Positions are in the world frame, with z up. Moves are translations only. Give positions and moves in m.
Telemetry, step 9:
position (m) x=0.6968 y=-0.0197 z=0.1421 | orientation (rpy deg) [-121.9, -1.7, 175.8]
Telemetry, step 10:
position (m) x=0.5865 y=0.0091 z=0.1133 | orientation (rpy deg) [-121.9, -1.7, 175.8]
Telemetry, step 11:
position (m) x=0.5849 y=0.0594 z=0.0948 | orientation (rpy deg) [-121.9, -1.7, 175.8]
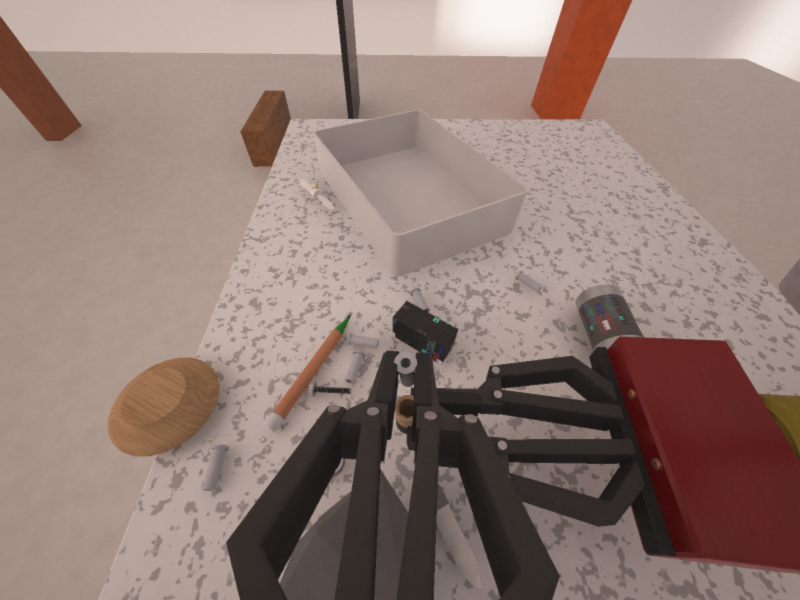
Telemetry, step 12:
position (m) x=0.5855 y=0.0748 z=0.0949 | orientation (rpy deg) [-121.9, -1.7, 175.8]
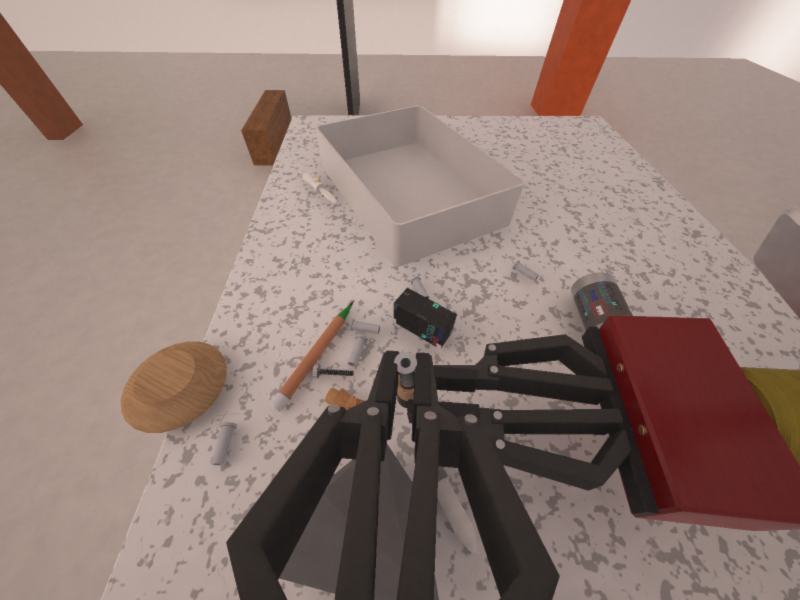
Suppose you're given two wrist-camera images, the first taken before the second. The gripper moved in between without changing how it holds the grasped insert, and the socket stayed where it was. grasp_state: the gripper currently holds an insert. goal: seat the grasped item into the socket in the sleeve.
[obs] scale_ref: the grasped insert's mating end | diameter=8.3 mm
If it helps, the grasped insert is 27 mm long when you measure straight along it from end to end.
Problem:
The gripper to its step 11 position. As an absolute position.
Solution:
x=0.5849 y=0.0594 z=0.0948

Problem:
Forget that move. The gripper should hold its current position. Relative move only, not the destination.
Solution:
x=0.0000 y=0.0000 z=0.0000
